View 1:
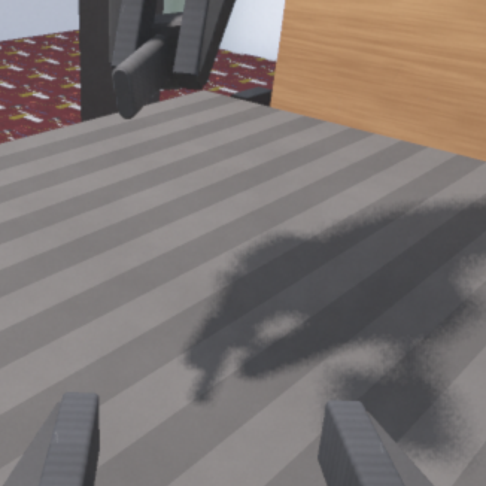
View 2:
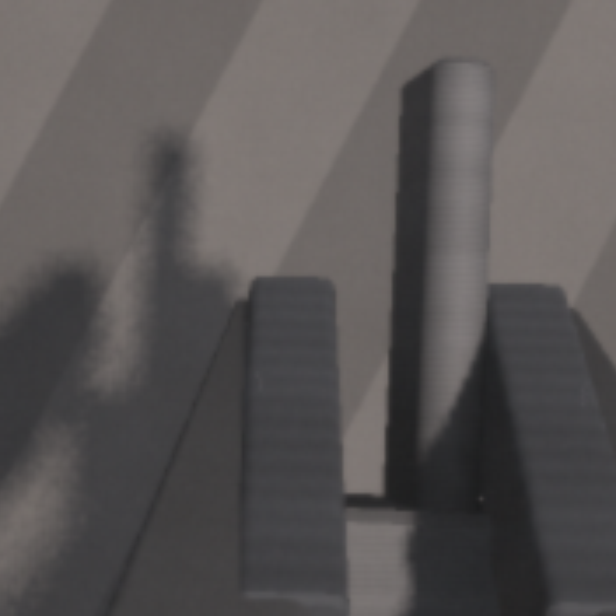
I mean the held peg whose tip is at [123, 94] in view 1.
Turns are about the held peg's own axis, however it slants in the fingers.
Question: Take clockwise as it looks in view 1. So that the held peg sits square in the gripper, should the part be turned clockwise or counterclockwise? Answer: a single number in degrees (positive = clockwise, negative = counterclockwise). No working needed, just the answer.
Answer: 10
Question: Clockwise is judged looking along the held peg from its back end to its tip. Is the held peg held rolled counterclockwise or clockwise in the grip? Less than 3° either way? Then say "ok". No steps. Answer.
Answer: clockwise
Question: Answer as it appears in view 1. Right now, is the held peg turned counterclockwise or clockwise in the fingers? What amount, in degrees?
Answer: counterclockwise, 10°
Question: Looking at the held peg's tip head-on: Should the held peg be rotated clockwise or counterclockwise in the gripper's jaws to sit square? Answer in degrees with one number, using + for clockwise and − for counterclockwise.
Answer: 10
